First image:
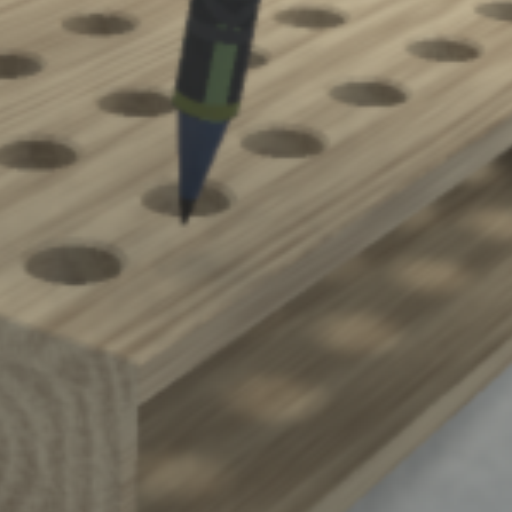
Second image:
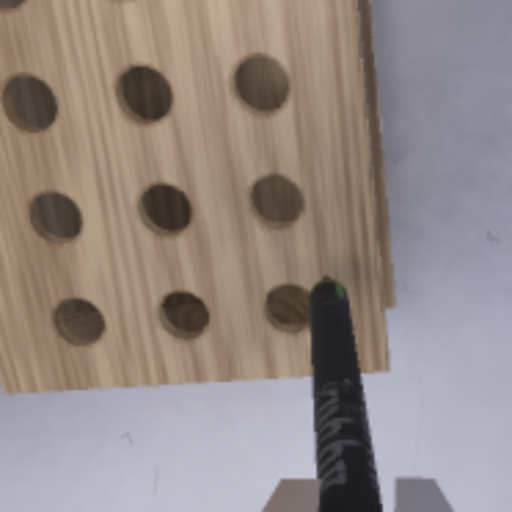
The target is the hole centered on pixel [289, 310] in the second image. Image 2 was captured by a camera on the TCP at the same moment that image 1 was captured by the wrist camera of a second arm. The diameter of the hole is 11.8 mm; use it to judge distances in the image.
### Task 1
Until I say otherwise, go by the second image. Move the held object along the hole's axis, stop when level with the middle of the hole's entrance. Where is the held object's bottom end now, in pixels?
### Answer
(328, 270)

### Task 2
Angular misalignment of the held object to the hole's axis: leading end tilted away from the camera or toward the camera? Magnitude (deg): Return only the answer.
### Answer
6° away

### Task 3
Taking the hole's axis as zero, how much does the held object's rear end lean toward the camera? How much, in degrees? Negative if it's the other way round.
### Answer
6

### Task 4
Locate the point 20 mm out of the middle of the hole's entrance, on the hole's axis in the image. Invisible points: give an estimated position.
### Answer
(276, 345)

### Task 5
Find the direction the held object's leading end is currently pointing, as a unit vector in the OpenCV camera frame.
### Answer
[-0.08, -0.37, 0.92]

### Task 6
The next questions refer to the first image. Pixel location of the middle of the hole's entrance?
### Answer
(73, 260)

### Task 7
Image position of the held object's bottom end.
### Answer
(183, 224)

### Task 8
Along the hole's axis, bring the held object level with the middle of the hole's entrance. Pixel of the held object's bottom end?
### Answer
(182, 256)

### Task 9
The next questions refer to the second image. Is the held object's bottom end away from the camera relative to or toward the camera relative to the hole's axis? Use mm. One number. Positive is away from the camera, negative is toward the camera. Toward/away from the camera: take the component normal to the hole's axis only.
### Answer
-12.0

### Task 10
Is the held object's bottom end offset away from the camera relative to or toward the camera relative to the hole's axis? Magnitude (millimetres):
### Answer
12.0 mm toward

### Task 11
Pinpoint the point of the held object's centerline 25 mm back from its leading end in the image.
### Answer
(330, 312)

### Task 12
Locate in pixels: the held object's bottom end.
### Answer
(326, 277)

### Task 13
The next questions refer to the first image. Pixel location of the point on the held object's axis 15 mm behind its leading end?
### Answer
(204, 111)

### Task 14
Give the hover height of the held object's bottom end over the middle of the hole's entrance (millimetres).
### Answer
4.4

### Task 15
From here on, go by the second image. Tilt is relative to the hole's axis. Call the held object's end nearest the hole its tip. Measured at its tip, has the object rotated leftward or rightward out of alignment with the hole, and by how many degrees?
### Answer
Leftward, 6°

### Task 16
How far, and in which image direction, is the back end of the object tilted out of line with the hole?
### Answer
6° to the right

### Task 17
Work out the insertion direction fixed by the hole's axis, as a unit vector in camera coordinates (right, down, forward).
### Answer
[0.04, -0.43, 0.90]

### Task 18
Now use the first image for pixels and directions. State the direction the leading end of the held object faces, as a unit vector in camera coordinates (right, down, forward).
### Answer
[-0.18, 0.86, 0.47]

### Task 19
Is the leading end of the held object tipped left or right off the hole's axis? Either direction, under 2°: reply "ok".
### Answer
Left

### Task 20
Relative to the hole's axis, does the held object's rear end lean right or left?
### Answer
Right

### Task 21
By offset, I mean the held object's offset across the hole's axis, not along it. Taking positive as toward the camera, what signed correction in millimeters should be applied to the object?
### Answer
+1.7 mm

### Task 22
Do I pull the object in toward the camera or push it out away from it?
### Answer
Pull it in toward the camera, 1.7 mm.
